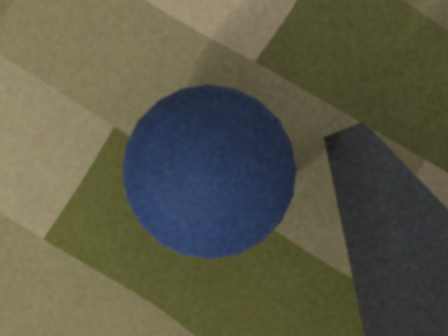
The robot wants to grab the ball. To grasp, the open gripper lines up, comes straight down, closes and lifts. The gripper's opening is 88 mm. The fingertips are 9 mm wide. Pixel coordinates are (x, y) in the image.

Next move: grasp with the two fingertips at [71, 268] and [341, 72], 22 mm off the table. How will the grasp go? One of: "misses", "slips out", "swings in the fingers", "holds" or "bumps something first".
holds
